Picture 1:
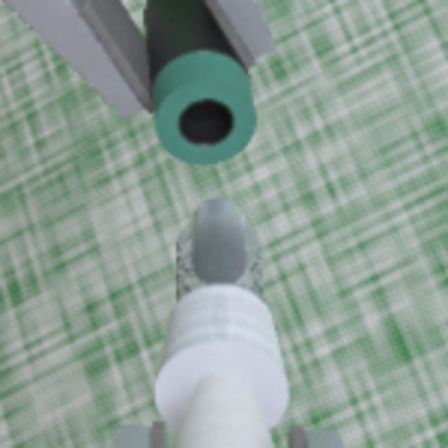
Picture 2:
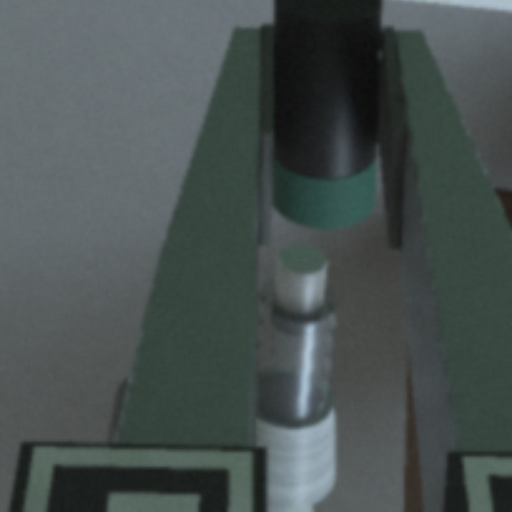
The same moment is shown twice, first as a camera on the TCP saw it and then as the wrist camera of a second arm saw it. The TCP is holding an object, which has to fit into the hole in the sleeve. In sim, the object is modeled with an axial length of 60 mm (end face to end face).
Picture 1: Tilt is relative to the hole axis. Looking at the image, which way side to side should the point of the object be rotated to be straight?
Left
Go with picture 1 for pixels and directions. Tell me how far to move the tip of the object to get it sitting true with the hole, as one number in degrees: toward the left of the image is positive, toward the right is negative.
4.5°
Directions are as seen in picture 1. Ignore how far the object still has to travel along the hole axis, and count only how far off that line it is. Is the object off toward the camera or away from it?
away
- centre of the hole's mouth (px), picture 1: [206, 123]
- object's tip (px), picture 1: [218, 218]
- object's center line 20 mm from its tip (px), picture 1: [220, 342]
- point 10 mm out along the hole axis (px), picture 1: [214, 175]
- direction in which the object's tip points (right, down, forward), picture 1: [0.03, -0.45, 0.89]
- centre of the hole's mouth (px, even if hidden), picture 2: [322, 196]
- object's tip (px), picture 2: [302, 258]
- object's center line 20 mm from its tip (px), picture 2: [286, 412]
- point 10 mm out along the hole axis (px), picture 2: [320, 277]
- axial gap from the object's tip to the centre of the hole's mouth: 11.1 mm
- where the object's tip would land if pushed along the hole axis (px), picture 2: [304, 171]
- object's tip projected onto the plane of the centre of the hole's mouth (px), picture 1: [209, 159]
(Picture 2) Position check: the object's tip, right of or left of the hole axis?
left
